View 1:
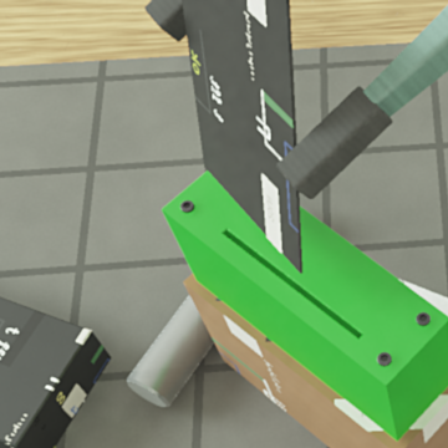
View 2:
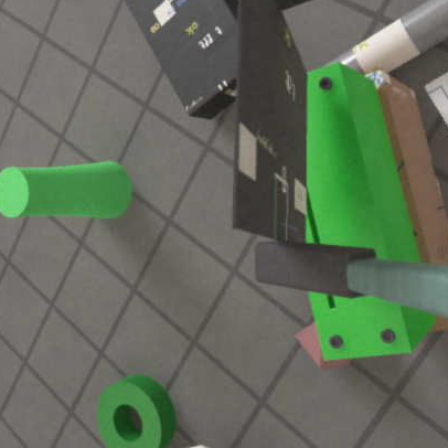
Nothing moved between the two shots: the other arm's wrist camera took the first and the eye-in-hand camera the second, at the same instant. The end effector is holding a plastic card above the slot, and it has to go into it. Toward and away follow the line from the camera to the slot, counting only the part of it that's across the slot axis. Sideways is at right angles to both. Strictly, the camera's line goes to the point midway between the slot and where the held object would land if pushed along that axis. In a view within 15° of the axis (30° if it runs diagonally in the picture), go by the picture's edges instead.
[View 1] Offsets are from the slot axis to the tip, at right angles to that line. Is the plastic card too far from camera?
Yes

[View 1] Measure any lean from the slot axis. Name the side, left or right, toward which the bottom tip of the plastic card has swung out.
left

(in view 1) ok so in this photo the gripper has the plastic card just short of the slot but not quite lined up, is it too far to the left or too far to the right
too far to the left

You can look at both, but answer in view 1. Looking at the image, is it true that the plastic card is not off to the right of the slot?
Yes

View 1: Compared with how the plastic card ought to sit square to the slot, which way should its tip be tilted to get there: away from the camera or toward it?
Away from the camera

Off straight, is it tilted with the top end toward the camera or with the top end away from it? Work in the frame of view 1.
Top away

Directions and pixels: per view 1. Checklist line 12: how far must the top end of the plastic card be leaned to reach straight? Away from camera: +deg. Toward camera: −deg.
-12°

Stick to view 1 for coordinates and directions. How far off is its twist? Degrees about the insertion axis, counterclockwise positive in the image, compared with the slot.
-12
